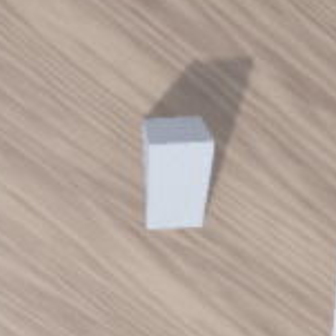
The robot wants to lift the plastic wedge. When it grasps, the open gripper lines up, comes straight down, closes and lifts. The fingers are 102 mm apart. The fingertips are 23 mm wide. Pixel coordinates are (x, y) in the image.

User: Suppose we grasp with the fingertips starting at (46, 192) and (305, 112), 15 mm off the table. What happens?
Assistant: It's held firmly, and lifts cleanly.
